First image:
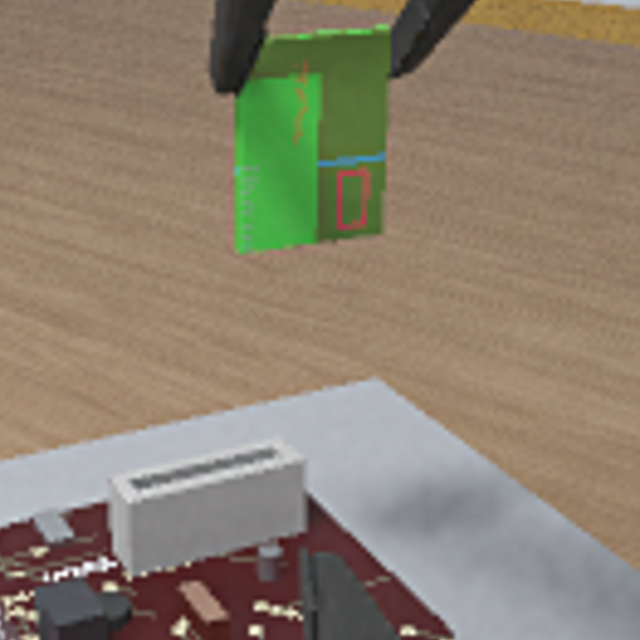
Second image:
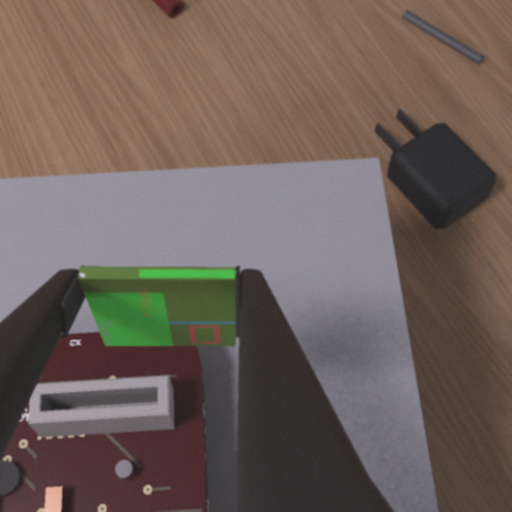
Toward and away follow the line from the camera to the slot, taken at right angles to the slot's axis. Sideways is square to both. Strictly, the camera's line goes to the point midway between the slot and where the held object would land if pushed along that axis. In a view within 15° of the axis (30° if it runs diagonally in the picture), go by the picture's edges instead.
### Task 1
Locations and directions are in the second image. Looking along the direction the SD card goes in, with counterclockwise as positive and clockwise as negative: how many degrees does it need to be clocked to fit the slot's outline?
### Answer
3.7°

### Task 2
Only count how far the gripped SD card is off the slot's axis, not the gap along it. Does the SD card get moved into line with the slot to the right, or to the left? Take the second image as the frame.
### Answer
left

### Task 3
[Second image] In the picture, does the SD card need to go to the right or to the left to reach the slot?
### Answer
It needs to go to the left.
